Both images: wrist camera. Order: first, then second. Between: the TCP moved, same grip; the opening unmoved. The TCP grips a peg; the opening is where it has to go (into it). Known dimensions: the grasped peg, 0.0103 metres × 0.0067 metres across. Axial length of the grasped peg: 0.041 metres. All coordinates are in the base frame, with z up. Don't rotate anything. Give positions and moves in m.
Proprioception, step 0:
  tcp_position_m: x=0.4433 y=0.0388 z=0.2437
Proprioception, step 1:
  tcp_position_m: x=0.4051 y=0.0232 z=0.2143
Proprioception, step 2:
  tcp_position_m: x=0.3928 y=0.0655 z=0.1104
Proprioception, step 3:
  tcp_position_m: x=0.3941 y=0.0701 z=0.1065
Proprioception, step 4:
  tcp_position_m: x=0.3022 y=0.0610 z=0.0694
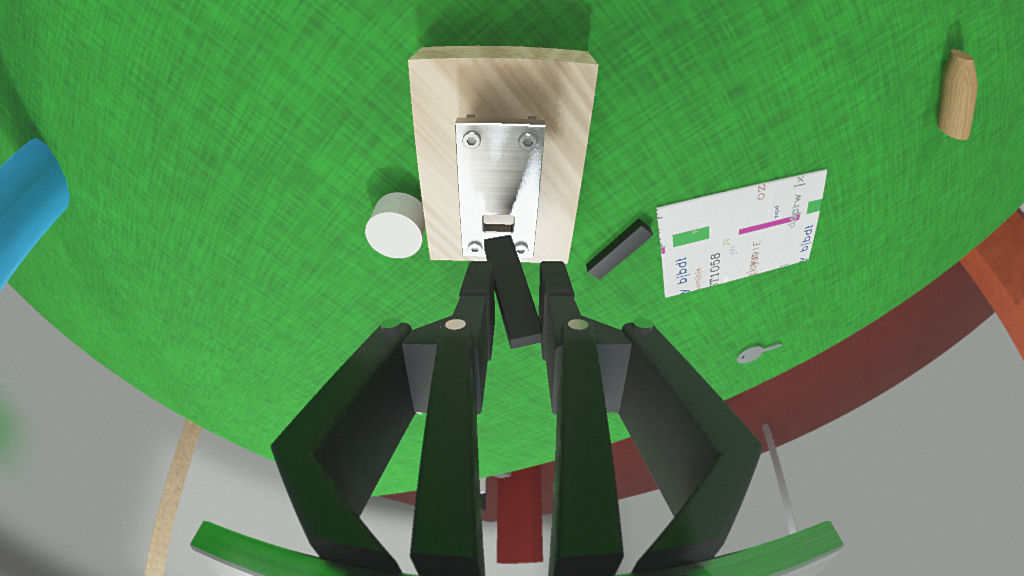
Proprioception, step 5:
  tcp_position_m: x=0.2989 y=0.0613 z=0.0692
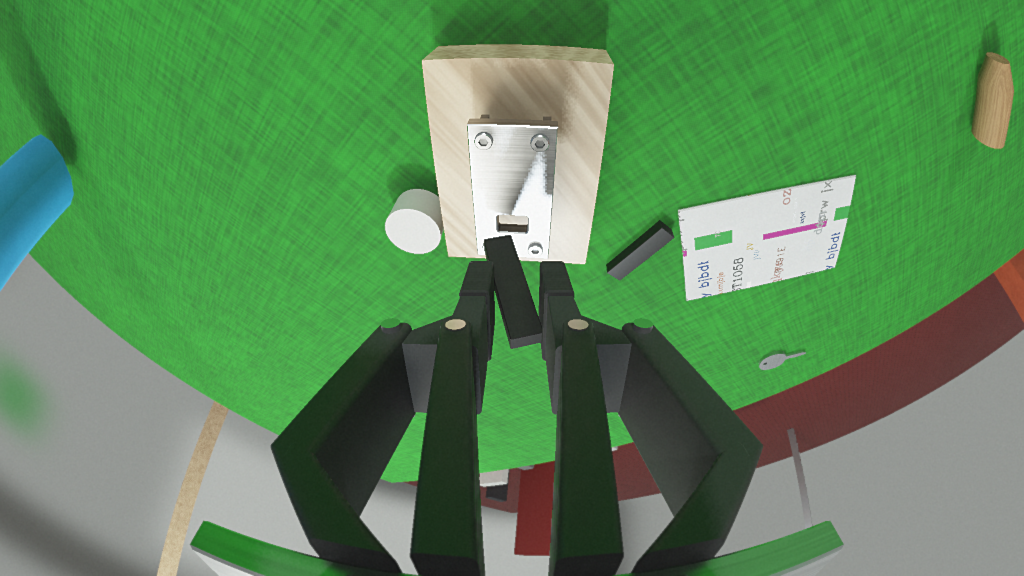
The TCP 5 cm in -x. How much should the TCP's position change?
x=-0.0500 y=0.0000 z=0.0000
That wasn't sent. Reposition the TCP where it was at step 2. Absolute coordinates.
x=0.3928 y=0.0655 z=0.1104
